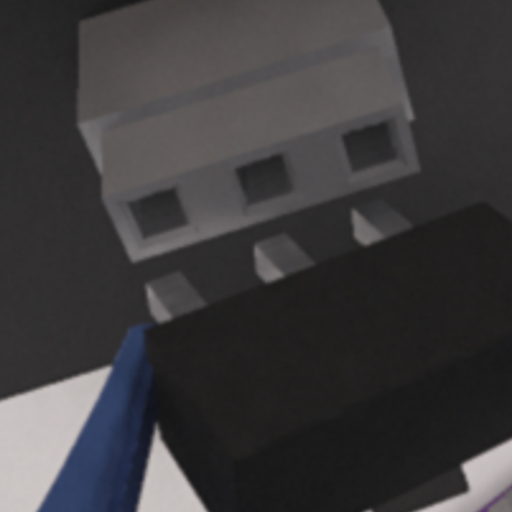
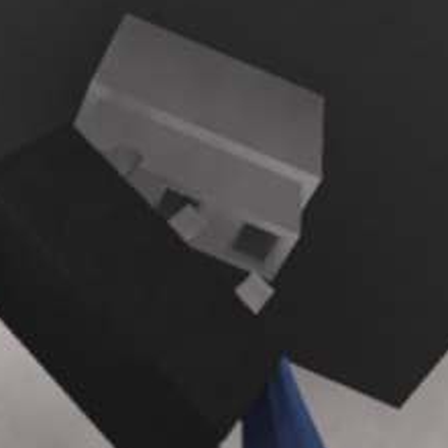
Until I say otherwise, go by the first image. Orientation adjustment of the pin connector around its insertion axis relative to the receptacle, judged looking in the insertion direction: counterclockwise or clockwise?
counterclockwise

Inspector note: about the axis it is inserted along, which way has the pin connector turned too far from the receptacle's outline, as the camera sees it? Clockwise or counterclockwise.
clockwise

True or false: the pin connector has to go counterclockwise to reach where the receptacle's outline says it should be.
True.

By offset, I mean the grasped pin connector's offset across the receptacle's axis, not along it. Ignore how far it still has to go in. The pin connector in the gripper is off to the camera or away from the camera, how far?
Away from the camera, 4.3 mm.

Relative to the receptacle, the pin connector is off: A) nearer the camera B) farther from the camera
B

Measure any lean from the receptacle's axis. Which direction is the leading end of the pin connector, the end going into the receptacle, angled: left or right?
left

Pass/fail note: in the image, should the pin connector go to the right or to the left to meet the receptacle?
To the right

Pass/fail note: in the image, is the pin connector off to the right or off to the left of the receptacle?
Off to the left
